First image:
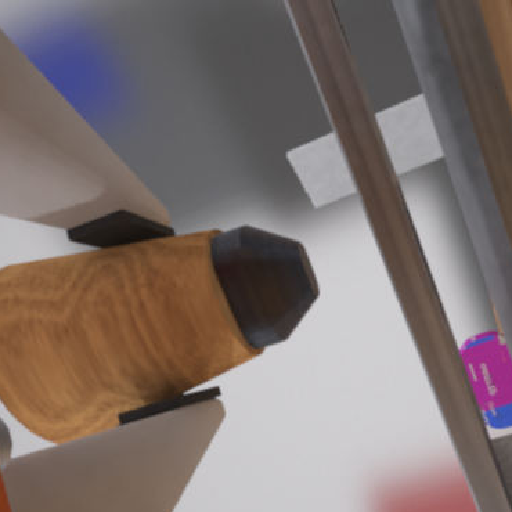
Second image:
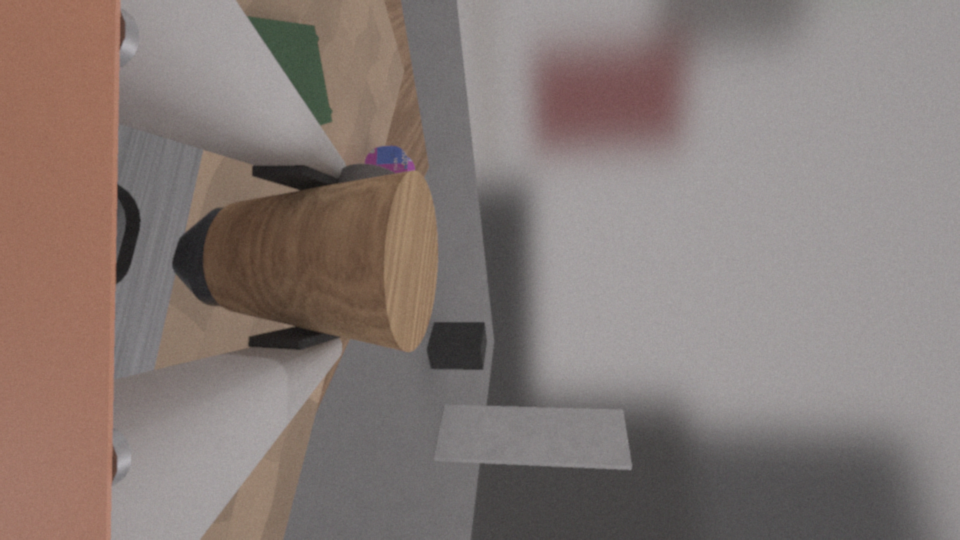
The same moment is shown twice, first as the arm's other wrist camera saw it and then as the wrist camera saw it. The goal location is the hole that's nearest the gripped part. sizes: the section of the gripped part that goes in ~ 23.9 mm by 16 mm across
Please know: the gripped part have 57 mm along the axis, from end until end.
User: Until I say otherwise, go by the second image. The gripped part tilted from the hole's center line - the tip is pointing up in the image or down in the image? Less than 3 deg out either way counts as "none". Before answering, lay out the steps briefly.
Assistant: Tip at [186, 255]
50 mm back along its center line: [383, 260]
If it were straight, that would be at [385, 251]
The difference has a component of 8.4 px down in the image
At about 4.44 px/mm, that's 8.4 / 4.44 = 1.9 mm
Its back end leans asin(1.9 / 50) = 2° that way, so its tip points up in the image
Answer: none
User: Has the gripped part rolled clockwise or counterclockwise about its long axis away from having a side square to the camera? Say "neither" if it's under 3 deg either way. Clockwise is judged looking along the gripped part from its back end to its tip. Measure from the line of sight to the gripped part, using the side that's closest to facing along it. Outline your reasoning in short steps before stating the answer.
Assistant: Across its tip, its midline runs from [180, 277] to [193, 234]
Square to the camera, that would run from [186, 278] to [187, 232]
So it's rolled about 20° clockwise
Answer: Clockwise
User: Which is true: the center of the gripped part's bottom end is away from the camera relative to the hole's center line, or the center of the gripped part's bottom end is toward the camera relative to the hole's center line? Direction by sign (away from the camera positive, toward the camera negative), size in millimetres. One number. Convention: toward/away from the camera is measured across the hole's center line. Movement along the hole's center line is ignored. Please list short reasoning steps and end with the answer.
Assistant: The second image: tip at [186, 255], hole at [103, 234]
The first image: tip at [309, 269], hole at [398, 260]
Let g be the gap along the axis, d the offset away from the second image's camera, and s the offset downward in the second image
s ≈ 5.6 mm
In the second image it looks 15.3 mm out along the axis: 0.69 g + 0.72 d - 0.02 s = 15.3
In the first image it looks 16.7 mm out along the axis: 1.0 g - 0.06 d - 0.01 s = 16.7
Solving: g = 17.1 mm, d = 5.1 mm
Answer: +5.1
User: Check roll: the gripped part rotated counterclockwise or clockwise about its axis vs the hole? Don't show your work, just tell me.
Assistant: Clockwise
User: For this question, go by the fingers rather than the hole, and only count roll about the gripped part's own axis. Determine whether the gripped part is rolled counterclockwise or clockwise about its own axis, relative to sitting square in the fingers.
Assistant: Clockwise
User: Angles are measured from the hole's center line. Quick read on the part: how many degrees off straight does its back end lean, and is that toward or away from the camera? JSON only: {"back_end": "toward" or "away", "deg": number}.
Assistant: {"back_end": "toward", "deg": 2}
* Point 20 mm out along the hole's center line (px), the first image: [296, 298]
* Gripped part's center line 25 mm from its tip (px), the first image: [193, 307]
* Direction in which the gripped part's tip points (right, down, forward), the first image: [0.94, -0.29, -0.16]
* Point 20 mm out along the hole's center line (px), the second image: [180, 231]
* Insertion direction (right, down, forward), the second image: [-0.99, 0.01, 0.14]
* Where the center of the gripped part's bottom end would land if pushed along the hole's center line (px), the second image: [124, 256]
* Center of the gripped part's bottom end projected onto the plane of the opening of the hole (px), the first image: [392, 237]
